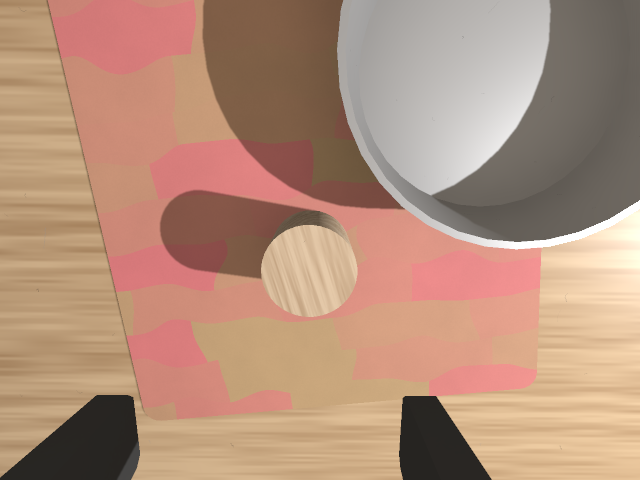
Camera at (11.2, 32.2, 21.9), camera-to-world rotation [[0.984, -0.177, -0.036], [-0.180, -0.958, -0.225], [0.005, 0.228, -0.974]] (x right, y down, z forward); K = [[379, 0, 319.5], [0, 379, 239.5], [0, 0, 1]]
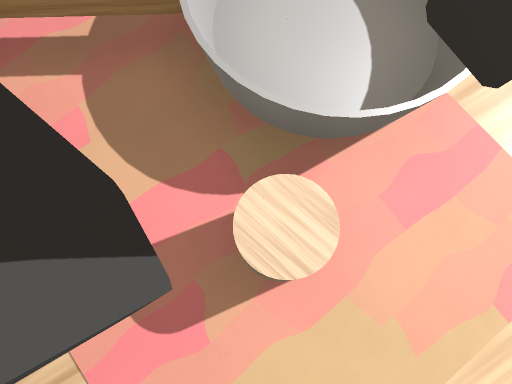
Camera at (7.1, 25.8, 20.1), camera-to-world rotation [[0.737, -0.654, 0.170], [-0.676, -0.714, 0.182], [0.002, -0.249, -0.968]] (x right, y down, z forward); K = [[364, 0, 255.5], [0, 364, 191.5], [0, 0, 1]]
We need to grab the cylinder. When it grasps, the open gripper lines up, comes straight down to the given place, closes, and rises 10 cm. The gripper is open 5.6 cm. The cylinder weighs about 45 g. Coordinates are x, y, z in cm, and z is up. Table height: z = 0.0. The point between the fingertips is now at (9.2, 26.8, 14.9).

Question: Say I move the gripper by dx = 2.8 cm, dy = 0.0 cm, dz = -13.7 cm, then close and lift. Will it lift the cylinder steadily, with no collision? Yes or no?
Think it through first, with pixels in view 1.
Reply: Open fingertips: (298, 245) and (398, 246)
Their height above the table: 1.2 cm
Way in: a finger hits the cylinder at (284, 276).
Answer: No

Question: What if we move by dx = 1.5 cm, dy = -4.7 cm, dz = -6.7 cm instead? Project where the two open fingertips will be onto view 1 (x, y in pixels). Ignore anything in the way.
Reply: (281, 401) and (417, 402)

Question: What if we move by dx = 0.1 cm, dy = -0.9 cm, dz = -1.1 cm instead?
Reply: (172, 424) and (400, 424)
